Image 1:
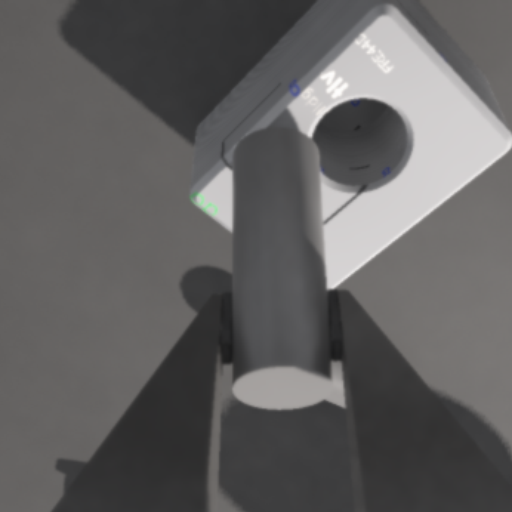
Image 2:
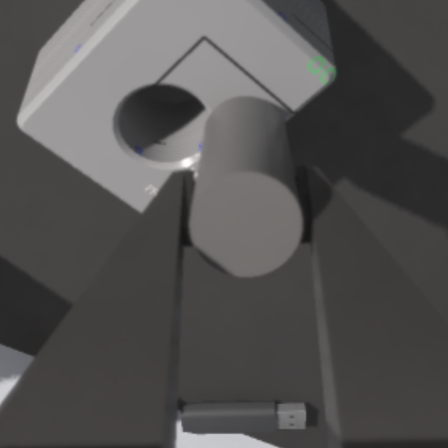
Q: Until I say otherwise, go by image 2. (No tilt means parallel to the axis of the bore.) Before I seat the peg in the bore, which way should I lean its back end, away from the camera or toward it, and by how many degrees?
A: Away from the camera, by 19.4 degrees.
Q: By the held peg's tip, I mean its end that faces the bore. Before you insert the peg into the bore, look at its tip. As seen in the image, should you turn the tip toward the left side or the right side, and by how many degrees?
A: The left side, 1.6 degrees
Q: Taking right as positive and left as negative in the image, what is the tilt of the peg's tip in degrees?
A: 1.6°
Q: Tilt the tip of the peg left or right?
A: Left
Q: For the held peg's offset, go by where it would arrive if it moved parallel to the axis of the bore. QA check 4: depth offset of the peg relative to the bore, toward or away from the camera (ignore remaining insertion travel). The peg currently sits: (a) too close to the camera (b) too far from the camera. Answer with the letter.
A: a
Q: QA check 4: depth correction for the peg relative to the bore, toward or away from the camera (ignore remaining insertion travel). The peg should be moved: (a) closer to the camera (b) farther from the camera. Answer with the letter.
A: b
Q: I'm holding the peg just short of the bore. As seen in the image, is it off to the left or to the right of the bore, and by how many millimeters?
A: To the right, 20.9 mm
